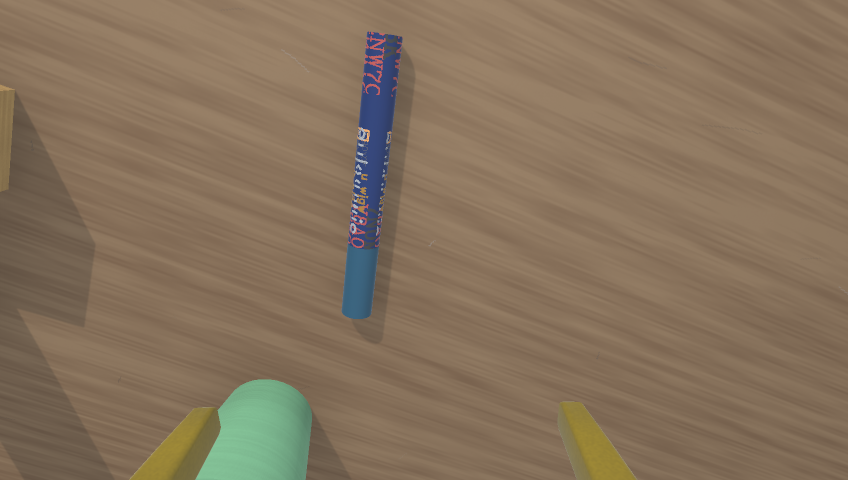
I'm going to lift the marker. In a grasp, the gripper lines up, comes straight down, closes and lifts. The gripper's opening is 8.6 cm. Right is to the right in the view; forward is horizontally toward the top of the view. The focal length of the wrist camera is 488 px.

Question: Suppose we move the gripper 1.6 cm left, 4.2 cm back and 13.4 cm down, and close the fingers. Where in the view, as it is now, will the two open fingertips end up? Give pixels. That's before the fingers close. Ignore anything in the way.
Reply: (296, 308) and (455, 306)

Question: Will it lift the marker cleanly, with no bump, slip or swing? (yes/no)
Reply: yes
